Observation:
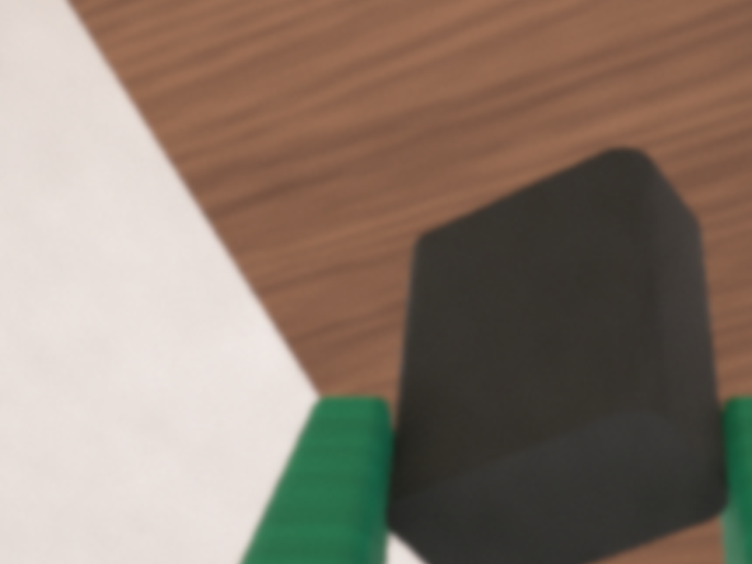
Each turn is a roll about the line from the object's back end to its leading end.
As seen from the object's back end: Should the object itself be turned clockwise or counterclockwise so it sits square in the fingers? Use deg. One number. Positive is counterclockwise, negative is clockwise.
-31
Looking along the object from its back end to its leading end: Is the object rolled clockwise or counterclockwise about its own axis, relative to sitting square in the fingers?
counterclockwise
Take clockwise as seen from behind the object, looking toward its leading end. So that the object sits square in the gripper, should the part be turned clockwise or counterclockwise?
clockwise
